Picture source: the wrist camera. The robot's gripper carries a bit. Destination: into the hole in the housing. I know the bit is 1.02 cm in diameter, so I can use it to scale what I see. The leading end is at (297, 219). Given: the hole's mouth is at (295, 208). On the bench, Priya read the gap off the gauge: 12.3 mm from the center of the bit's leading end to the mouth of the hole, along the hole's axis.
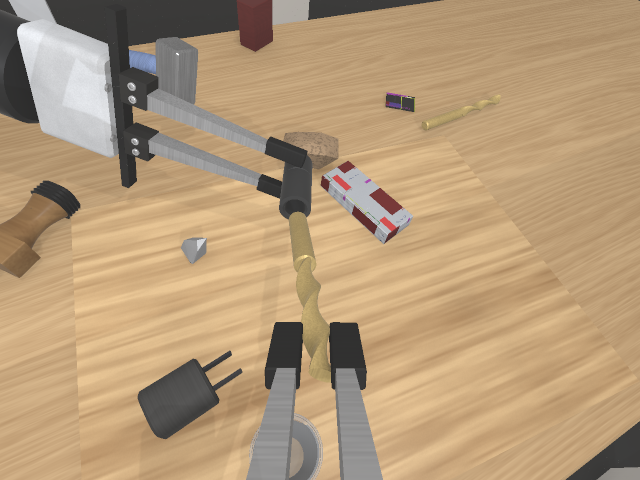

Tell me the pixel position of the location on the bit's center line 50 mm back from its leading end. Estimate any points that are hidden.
(305, 265)

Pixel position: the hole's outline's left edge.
(284, 207)

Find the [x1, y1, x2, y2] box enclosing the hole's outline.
[284, 200, 305, 216]

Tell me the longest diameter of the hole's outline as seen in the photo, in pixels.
21 px

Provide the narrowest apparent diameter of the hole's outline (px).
16 px

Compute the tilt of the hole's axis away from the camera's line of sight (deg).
39°

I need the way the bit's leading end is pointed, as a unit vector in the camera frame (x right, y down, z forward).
[-0.12, -0.48, 0.87]

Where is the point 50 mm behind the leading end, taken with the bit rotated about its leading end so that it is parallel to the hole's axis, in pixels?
(292, 289)

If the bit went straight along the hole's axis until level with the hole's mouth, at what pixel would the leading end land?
(298, 205)

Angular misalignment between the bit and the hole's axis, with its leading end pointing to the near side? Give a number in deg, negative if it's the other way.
-17

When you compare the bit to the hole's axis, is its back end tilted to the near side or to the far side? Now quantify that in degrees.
Near side, 17°

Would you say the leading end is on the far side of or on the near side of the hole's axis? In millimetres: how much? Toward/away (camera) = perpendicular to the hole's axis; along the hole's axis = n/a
Near side, 3 mm

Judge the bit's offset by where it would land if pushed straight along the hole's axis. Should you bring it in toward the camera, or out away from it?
Out away from it

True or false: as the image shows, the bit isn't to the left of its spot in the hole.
True

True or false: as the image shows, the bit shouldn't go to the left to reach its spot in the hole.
False
